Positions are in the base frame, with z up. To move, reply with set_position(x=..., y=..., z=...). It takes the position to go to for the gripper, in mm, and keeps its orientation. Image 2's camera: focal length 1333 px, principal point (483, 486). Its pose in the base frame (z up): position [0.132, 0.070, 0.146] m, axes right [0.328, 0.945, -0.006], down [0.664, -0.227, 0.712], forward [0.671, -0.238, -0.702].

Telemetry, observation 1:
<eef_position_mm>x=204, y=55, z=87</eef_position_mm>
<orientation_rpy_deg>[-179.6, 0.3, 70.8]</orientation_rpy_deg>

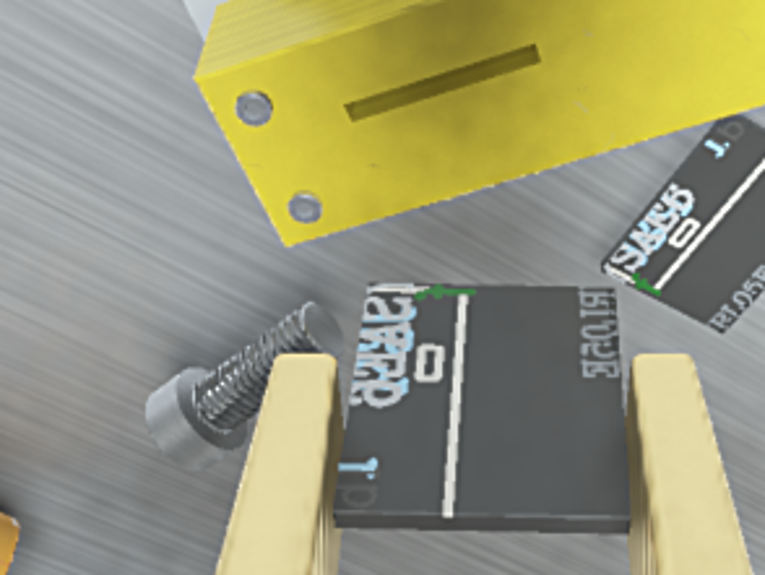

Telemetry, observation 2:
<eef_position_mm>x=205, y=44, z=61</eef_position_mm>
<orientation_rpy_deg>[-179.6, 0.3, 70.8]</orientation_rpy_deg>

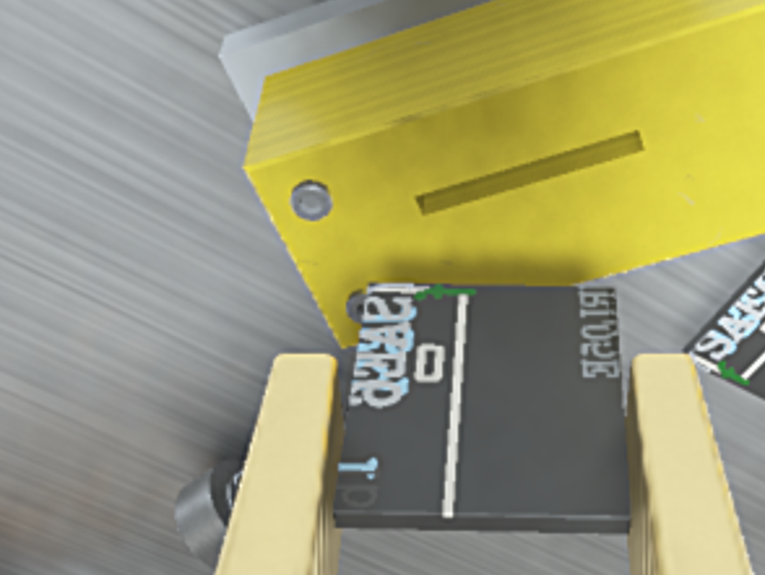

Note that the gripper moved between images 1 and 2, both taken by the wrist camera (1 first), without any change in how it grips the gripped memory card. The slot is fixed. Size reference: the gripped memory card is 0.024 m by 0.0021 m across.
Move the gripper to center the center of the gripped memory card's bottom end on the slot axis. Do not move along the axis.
set_position(x=203, y=49, z=61)

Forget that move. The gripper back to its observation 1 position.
set_position(x=204, y=55, z=87)
